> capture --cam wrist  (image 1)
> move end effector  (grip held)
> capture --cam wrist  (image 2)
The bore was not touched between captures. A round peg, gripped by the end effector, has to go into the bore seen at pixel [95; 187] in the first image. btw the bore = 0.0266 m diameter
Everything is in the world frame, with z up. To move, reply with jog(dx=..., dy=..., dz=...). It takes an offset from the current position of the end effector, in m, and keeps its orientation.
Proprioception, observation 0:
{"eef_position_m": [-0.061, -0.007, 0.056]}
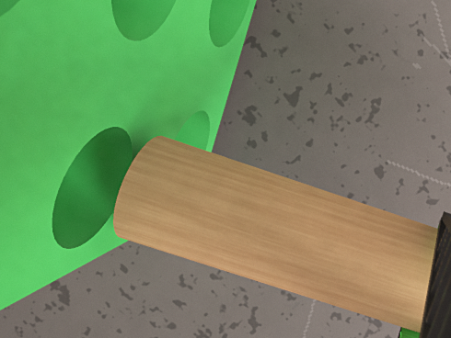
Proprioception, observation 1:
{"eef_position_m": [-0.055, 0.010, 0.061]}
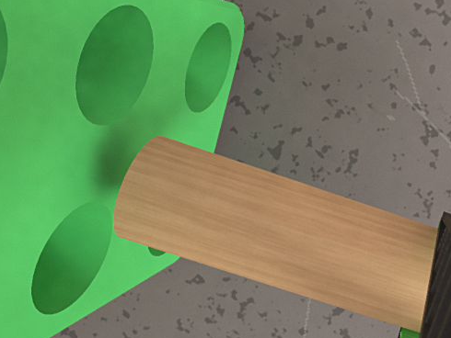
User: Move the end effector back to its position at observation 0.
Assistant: jog(dx=-0.006, dy=-0.017, dz=-0.005)
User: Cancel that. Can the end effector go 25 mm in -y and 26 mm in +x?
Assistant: jog(dx=0.026, dy=-0.025, dz=0.000)
